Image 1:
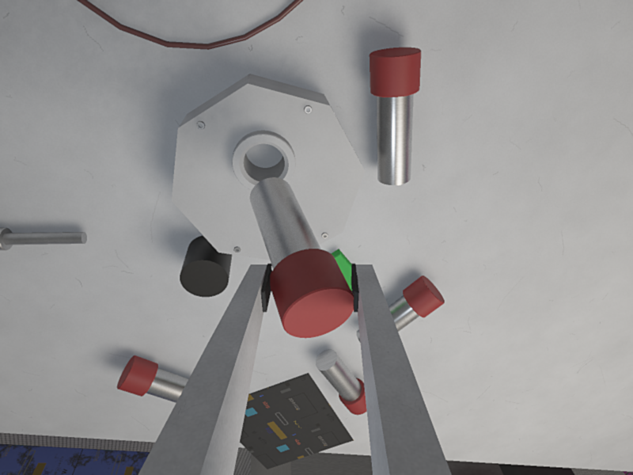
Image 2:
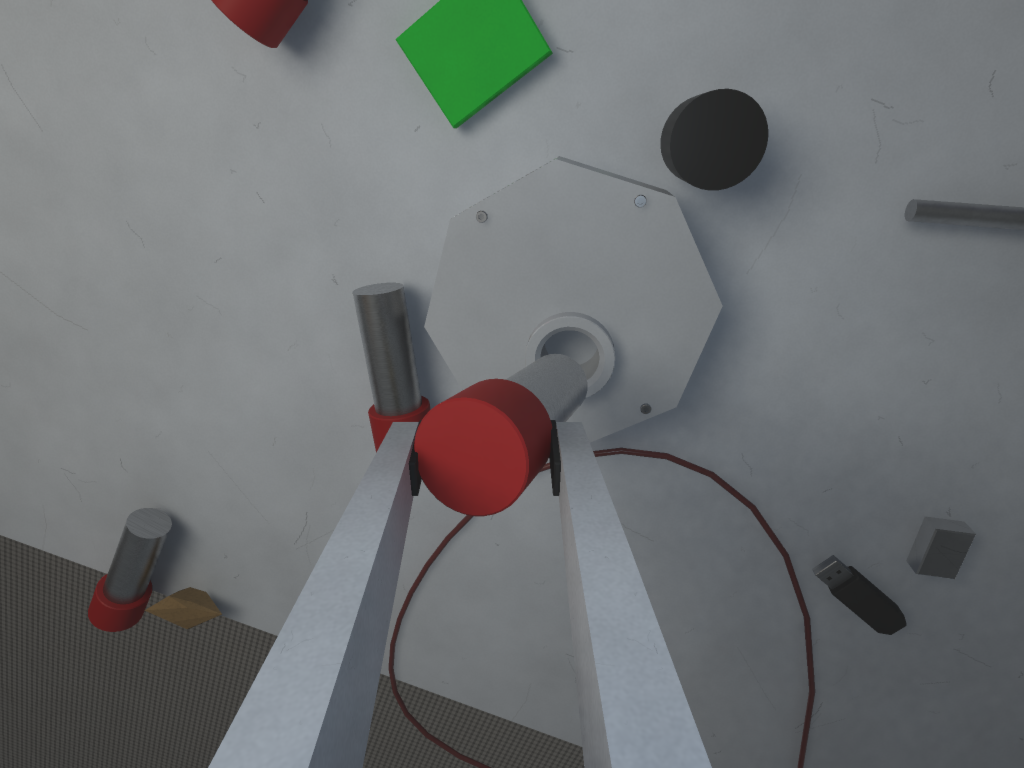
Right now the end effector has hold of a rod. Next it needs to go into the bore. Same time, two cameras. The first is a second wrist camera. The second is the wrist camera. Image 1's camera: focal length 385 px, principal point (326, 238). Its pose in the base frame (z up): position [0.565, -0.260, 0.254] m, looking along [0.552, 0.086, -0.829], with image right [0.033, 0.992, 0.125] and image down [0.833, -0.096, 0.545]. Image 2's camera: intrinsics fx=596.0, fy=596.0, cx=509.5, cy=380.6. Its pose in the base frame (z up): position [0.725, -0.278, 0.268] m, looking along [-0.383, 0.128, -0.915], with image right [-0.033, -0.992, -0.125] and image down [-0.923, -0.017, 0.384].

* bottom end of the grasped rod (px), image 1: (271, 195)
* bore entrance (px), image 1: (264, 165)
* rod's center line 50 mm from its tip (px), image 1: (301, 269)
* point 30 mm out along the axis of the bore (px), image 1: (263, 189)
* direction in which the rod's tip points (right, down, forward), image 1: [-0.33, -0.64, 0.69]
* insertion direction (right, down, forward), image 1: [-0.12, -0.54, 0.83]
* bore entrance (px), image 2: (569, 360)
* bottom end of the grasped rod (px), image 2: (556, 384)
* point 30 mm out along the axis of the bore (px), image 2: (566, 392)
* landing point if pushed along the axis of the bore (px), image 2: (561, 352)
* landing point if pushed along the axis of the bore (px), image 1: (270, 169)
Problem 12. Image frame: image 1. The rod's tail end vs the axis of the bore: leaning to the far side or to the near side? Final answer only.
far side
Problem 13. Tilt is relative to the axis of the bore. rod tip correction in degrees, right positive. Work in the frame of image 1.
13
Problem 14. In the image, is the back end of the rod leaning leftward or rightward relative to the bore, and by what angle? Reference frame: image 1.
Rightward, 13°
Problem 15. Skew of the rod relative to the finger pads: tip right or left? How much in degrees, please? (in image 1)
left, 19°
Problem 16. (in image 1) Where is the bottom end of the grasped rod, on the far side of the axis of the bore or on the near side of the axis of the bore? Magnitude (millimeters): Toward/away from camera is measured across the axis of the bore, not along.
far side, 2.7 mm
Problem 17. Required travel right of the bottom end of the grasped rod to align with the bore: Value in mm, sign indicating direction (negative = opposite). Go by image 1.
-3.5
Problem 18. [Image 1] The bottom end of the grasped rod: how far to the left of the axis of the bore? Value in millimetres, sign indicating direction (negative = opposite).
-3.5
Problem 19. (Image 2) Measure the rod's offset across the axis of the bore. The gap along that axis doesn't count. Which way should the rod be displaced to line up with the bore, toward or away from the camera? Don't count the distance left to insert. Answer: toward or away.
away
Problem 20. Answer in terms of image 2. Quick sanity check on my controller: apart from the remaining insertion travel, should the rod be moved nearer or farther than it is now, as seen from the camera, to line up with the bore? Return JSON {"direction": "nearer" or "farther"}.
{"direction": "farther"}
